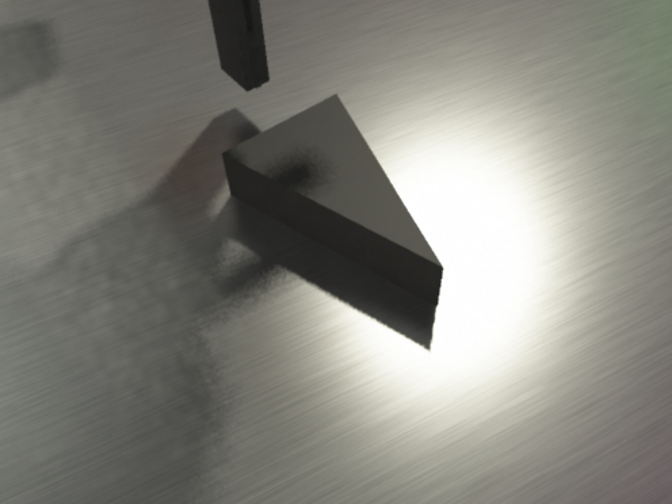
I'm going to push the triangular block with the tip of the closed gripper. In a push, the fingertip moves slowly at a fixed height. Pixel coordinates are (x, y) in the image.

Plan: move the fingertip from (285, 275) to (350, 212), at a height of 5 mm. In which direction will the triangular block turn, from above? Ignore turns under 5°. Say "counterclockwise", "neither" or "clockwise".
counterclockwise
